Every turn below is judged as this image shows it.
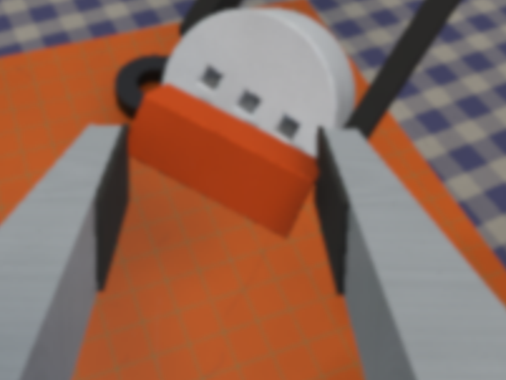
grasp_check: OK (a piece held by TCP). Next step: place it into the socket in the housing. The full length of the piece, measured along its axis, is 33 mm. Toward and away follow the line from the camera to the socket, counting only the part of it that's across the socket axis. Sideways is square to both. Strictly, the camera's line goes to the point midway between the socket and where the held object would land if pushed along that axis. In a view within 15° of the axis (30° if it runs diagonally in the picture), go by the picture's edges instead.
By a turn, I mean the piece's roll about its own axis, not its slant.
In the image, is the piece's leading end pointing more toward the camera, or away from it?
away
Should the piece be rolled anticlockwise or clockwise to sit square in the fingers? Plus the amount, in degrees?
anticlockwise, 23 deg
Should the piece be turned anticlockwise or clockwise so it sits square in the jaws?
anticlockwise
